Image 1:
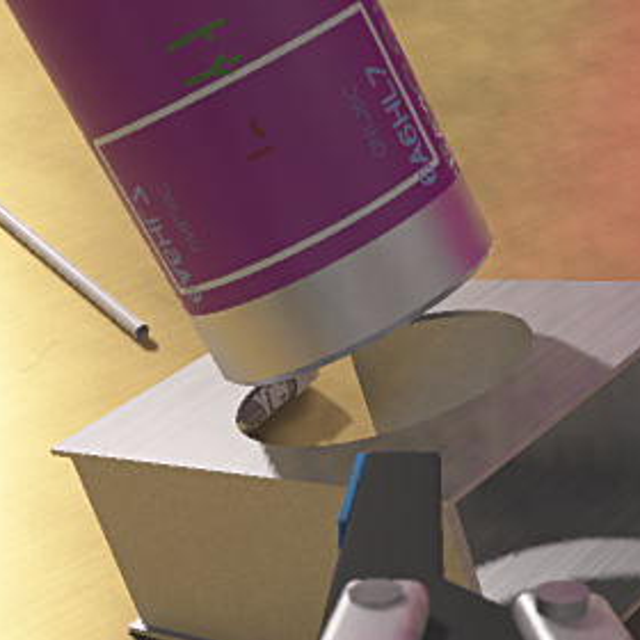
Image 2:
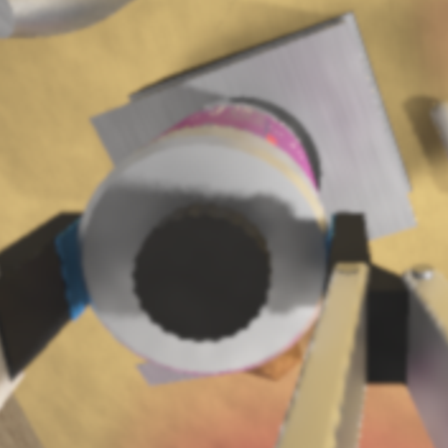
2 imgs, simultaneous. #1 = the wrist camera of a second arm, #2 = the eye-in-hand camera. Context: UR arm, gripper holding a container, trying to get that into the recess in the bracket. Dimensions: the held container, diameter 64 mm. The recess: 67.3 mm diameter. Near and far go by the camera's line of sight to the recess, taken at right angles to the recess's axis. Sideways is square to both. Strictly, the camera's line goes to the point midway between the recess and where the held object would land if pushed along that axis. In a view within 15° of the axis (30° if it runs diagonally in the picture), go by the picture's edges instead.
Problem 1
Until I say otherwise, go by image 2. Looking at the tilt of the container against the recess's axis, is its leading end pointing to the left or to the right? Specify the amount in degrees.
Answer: 3° left
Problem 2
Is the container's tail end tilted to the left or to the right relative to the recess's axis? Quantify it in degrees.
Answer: 3° right
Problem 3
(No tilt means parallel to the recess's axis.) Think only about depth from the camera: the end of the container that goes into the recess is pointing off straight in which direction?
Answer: Away from the camera
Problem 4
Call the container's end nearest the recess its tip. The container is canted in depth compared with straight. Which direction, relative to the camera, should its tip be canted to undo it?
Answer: Toward the camera
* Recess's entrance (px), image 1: (383, 373)
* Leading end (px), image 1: (361, 312)
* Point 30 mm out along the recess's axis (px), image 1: (342, 243)
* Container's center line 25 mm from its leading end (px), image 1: (304, 205)
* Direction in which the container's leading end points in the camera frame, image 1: [0.43, 0.82, 0.38]
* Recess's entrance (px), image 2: (247, 171)
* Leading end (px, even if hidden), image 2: (235, 179)
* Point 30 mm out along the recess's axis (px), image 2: (234, 194)
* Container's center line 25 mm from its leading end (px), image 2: (231, 191)
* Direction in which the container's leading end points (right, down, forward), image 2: [-0.13, -0.29, 0.95]
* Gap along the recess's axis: 15.5 mm
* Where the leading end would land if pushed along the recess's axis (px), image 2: (242, 168)
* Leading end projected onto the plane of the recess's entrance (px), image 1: (382, 378)
